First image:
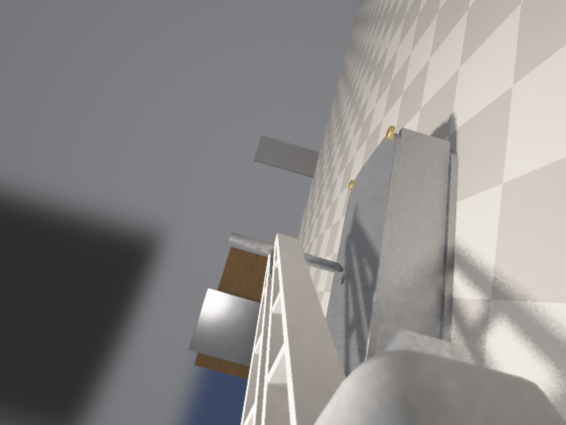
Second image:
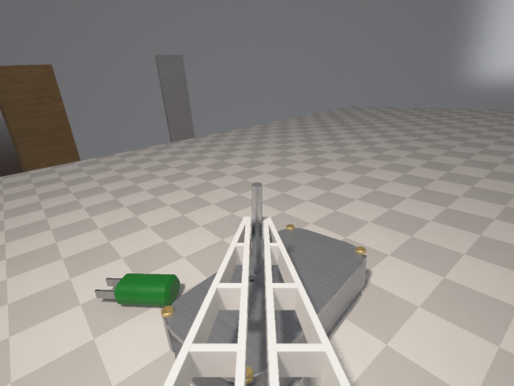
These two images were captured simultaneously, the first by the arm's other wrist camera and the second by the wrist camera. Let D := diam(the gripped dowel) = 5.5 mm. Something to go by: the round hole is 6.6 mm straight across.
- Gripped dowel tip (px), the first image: (343, 269)
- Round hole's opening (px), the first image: (343, 278)
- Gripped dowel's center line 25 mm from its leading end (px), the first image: (297, 256)
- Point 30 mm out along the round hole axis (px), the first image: (287, 262)
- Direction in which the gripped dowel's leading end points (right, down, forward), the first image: [0.94, 0.29, 0.15]
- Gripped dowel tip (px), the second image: (256, 274)
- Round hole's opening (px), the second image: (250, 278)
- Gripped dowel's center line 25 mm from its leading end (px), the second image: (256, 240)
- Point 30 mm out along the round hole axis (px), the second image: (246, 234)
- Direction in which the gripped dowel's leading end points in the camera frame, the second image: [0.00, 0.89, 0.46]
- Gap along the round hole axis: 1 mm
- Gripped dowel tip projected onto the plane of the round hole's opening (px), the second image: (257, 276)
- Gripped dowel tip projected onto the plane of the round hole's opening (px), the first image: (345, 270)

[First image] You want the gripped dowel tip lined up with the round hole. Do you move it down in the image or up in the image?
Down

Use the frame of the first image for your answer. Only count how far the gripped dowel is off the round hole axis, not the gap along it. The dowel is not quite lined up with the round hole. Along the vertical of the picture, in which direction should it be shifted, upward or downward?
Downward

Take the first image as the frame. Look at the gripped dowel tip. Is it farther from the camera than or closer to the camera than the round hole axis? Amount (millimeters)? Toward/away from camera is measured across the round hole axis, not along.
1 mm closer

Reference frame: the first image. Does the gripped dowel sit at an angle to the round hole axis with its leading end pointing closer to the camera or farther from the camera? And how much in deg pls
7.1° farther

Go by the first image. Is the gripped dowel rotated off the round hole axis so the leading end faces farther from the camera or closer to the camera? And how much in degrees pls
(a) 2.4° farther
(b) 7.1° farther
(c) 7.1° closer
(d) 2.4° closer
b
